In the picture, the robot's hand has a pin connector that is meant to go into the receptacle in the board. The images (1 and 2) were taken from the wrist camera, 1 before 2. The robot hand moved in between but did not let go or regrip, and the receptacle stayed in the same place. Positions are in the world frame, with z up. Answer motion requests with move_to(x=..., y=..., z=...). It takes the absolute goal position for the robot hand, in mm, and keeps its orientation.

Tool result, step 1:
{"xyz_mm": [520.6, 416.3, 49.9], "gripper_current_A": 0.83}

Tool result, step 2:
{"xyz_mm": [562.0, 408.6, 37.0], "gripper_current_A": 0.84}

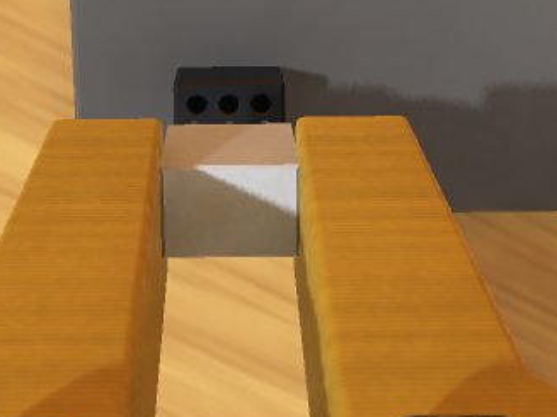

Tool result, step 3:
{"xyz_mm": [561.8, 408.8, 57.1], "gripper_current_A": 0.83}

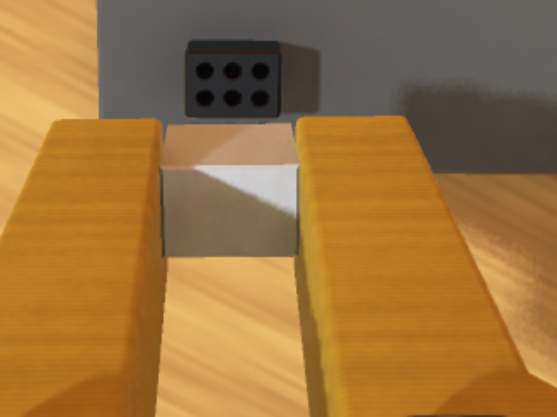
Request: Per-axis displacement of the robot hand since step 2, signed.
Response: [-0.2, 0.2, 20.1]
